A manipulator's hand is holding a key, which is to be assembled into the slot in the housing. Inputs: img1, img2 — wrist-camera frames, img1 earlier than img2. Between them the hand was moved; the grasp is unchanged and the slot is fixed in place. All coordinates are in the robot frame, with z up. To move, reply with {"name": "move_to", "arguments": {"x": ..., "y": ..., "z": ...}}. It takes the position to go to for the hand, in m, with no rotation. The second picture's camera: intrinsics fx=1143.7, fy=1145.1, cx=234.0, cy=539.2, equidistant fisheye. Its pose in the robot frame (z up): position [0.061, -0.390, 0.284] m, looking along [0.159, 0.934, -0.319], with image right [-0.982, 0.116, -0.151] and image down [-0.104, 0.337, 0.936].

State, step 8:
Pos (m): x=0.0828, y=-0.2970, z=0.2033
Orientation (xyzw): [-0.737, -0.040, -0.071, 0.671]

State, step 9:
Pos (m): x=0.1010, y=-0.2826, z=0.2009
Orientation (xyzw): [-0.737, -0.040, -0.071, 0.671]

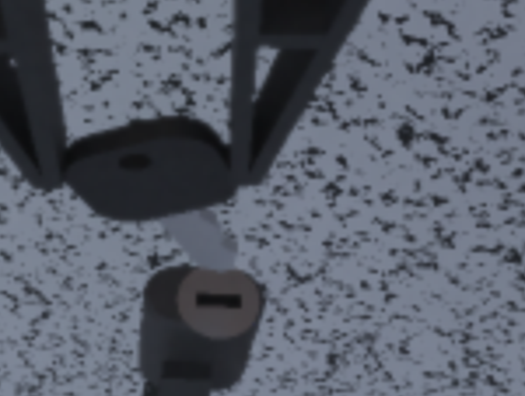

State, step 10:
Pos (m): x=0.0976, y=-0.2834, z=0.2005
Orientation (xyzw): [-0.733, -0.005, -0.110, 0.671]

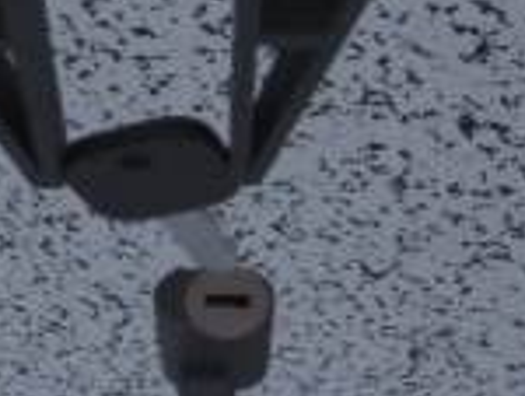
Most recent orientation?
[-0.733, -0.005, -0.110, 0.671]
